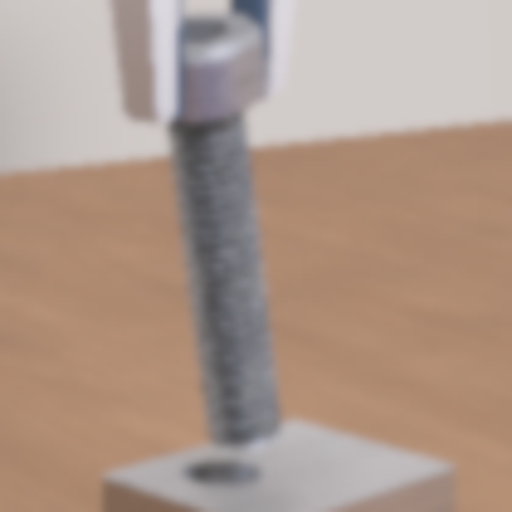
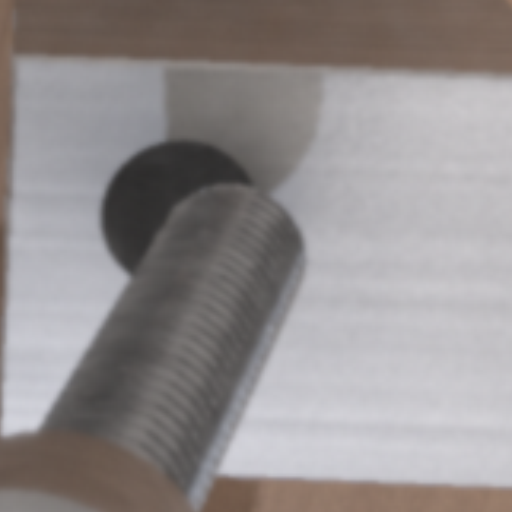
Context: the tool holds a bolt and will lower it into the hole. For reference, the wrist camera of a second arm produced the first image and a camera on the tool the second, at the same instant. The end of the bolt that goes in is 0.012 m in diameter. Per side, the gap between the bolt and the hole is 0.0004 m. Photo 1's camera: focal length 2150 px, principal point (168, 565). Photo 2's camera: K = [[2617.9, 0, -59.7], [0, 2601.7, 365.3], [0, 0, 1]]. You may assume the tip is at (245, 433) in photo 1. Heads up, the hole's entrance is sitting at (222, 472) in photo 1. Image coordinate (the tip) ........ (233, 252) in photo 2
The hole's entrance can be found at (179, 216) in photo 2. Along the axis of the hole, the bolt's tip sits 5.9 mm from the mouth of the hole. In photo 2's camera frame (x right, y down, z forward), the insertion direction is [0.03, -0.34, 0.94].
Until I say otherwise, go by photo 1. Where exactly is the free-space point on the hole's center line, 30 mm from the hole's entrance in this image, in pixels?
(224, 284)
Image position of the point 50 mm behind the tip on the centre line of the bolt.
(207, 132)
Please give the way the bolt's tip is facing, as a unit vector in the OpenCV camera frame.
[0.13, 0.83, 0.54]
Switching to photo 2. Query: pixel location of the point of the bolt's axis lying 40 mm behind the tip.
(121, 464)
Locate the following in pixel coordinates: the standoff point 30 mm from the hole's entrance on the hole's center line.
(202, 339)
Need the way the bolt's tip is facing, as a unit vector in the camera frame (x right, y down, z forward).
[0.28, -0.38, 0.88]
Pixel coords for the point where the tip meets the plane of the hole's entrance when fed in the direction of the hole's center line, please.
(228, 231)
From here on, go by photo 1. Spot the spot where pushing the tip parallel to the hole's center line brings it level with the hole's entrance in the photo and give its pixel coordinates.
(244, 468)
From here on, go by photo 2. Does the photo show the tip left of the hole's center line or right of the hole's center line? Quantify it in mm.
right, 4 mm
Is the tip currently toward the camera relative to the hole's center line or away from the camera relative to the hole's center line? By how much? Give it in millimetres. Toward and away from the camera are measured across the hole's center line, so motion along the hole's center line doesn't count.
away, 2 mm
